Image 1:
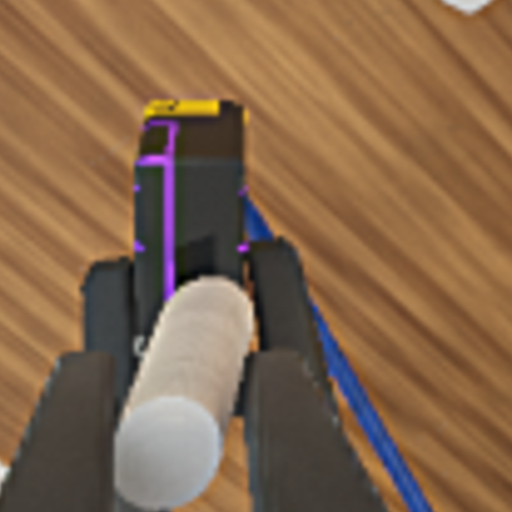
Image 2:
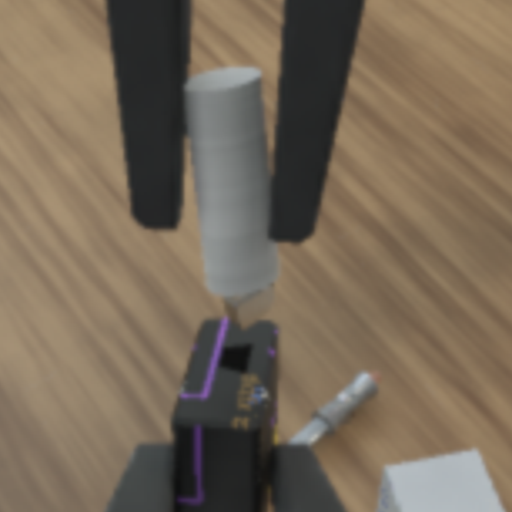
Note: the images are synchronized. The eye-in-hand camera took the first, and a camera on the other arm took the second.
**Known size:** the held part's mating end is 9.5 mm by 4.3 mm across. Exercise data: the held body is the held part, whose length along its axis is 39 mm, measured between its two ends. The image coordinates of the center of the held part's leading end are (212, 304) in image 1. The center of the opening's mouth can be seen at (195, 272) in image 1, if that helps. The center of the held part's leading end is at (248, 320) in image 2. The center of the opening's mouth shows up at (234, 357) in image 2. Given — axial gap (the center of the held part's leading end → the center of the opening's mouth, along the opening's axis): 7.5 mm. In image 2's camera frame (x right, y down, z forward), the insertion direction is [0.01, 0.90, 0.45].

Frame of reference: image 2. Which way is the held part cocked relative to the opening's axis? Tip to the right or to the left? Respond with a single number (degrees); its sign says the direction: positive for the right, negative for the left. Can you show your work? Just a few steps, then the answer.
Tip at (248, 320)
30 mm back along its center line: (228, 138)
If it were straight, that would be at (248, 139)
The difference has a component of 20.3 px to the left
At about 6.72 px/mm, that's 20.3 / 6.72 = 3.0 mm
Its back end leans asin(3.0 / 30) = 6° that way, so its tip points to the right
Answer: 6
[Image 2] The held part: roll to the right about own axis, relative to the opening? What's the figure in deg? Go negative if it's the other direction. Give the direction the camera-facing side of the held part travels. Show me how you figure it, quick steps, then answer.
Across its tip, its midline runs from (240, 318) to (255, 322)
Matched to the opening, that would run from (238, 320) to (257, 319)
So it's rolled about 32° to the left
Answer: -32
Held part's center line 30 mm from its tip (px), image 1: (177, 413)
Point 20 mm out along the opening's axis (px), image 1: (190, 339)
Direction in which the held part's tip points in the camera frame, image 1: [0.16, -0.26, 0.95]
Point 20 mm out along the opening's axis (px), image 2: (234, 244)
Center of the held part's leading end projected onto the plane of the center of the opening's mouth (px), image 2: (247, 361)
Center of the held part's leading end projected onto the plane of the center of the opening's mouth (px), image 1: (213, 280)
